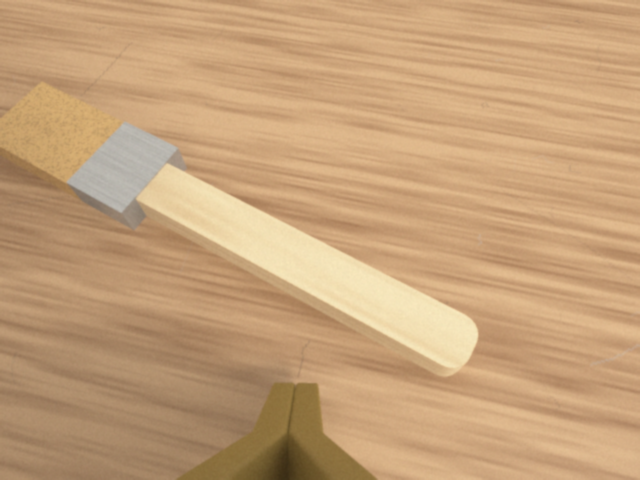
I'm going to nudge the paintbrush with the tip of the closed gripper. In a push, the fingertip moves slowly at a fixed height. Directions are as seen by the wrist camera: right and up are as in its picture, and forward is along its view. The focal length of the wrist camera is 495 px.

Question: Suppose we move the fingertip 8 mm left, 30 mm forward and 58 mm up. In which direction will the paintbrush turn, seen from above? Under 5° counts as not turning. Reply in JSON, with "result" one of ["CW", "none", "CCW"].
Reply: {"result": "CCW"}

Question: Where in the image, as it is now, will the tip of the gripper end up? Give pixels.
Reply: (277, 223)
